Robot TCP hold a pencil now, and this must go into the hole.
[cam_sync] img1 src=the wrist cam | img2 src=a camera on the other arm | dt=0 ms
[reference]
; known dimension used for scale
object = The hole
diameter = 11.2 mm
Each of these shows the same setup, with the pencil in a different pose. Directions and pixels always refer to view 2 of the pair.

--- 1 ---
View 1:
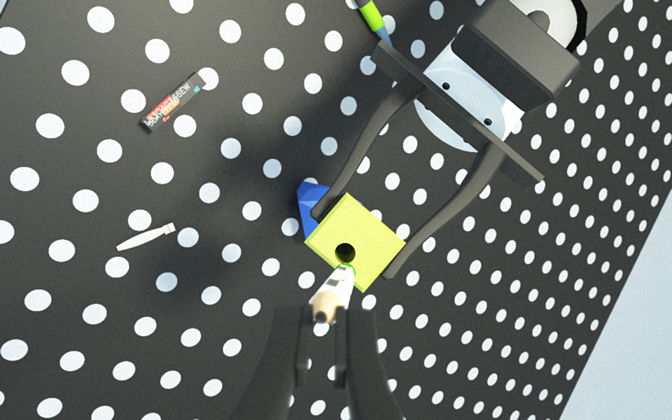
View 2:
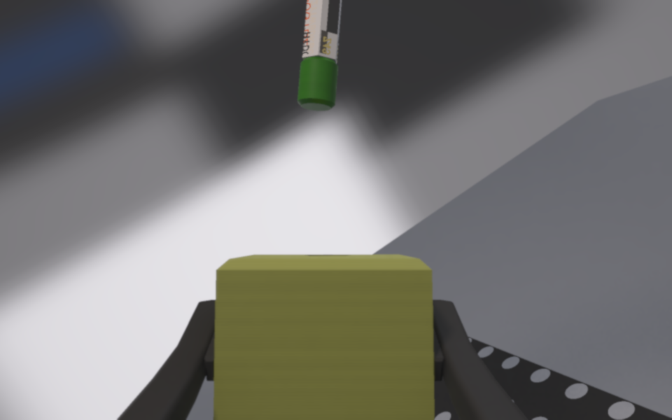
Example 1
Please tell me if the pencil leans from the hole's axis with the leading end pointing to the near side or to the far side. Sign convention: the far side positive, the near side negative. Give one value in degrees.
+2
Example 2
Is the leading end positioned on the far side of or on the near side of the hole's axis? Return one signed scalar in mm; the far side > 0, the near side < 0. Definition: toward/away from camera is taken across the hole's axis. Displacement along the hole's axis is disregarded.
+3.4
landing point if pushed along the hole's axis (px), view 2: (315,254)
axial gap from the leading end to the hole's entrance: 37.5 mm

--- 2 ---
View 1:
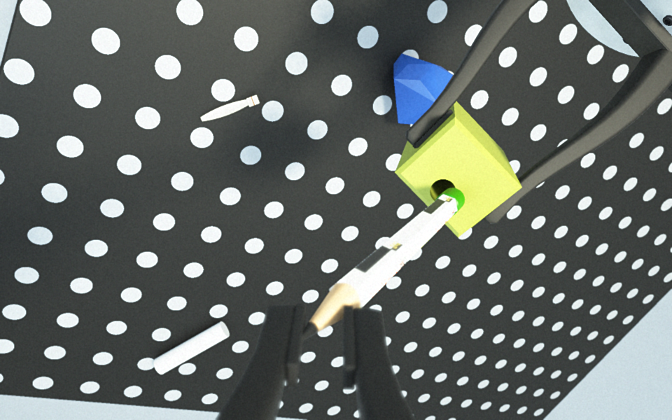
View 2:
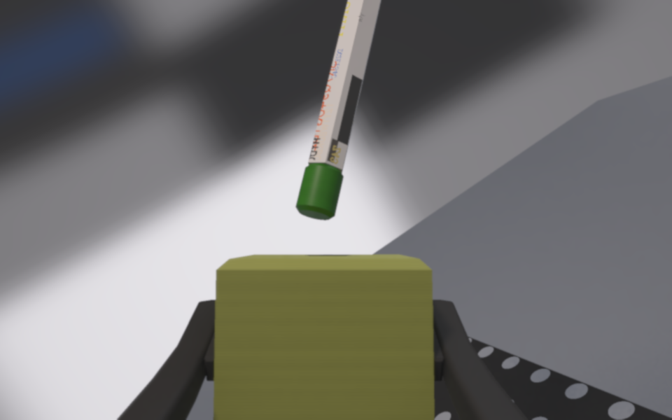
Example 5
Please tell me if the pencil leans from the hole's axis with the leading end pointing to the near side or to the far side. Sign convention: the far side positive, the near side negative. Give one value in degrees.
-11
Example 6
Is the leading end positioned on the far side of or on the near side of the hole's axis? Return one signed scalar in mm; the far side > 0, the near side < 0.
-3.1
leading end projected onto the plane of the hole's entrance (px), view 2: (314,255)
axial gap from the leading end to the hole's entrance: 9.5 mm
